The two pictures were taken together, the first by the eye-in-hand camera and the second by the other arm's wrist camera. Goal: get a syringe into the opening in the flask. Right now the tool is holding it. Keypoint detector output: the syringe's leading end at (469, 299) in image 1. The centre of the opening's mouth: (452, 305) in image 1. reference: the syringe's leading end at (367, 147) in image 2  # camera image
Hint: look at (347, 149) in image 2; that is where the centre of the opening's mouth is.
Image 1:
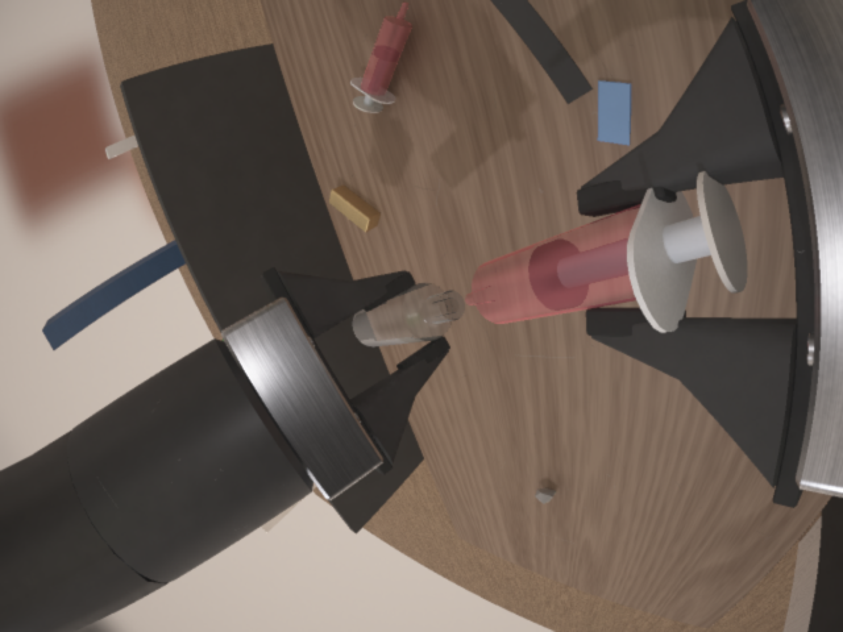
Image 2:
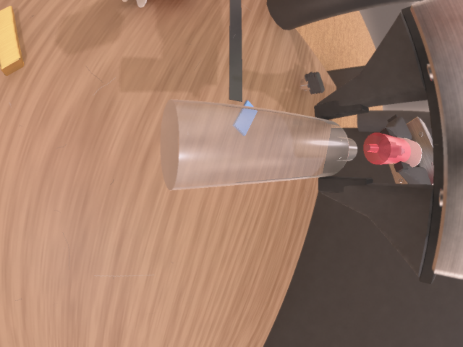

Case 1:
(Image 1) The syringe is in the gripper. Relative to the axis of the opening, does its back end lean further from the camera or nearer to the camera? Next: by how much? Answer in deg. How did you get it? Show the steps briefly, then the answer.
If it were straight, the syringe would be seen about 35° from end-on
It's seen about 36° from end-on
Its back end leans 36 - 35 = 1° further from the camera, so its tip points nearer to the camera
Answer: Further, 1 degree
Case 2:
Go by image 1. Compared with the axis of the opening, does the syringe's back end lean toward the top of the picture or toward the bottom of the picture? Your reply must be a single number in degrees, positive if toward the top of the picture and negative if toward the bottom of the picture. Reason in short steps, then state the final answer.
Tip at (469, 299)
50 mm back along its center line: (568, 272)
If it were straight, that would be at (567, 275)
The difference has a component of 2.1 px toward the top of the picture
At about 3.53 px/mm, that's 2.1 / 3.53 = 0.6 mm
Its back end leans asin(0.6 / 50) = 1° that way, so its tip points toward the bottom of the picture
Answer: +1
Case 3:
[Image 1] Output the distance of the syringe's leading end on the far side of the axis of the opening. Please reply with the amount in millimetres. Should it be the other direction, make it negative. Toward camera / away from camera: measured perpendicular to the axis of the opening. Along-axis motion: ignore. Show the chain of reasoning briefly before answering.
Image 1: tip at (469, 299), opening at (452, 305)
Image 2: tip at (367, 147), opening at (347, 149)
Let g be the gap along the axis, d the offset away from image 1's camera, and s the offset downward in image 1
s ≈ -0.5 mm
In image 1 it looks 7.1 mm out along the axis: 0.54 g + 0.84 d = 7.1
In image 2 it looks 13.2 mm out along the axis: 0.51 g - 0.79 d + 0.33 s = 13.2
Solving: g = 19.7 mm, d = -4.2 mm
Answer: -4.2
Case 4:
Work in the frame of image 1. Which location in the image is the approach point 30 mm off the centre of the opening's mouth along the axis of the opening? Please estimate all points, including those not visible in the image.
(494, 294)
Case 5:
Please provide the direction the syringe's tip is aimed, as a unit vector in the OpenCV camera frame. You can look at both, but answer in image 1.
[-0.47, 0.12, 0.88]
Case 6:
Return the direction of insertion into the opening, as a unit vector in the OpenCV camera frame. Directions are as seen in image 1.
[-0.45, 0.11, 0.89]
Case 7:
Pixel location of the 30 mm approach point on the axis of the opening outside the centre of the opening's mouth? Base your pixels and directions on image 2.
(369, 150)
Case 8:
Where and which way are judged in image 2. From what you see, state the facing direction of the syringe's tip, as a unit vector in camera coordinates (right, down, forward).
[-0.87, 0.06, -0.49]
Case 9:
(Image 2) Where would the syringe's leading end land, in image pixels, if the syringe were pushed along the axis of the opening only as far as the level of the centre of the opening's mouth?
(353, 146)
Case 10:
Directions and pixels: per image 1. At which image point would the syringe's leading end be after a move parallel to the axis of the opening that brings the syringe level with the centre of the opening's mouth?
(444, 306)
